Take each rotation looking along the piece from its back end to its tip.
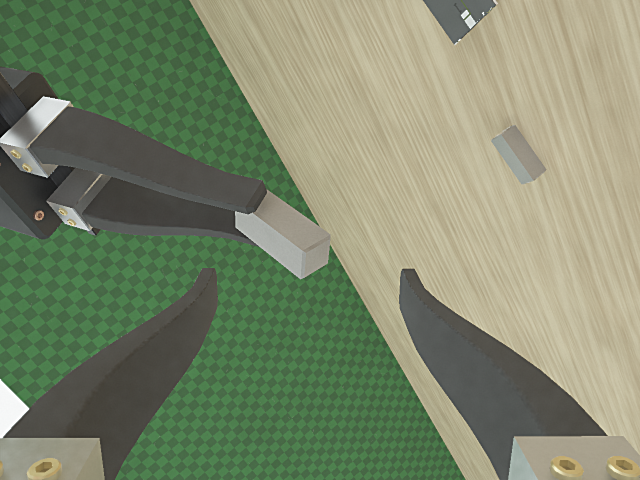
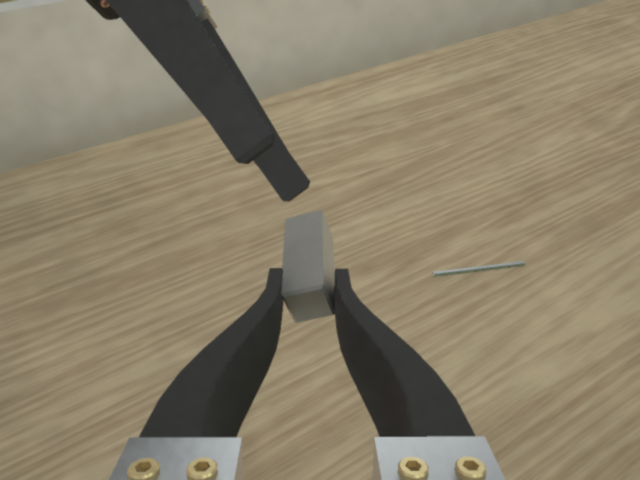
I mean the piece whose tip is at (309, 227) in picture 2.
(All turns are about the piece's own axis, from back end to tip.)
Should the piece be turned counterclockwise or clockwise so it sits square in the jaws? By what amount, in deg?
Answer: Clockwise, 18°

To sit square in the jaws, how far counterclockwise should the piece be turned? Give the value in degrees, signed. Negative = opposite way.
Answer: -18
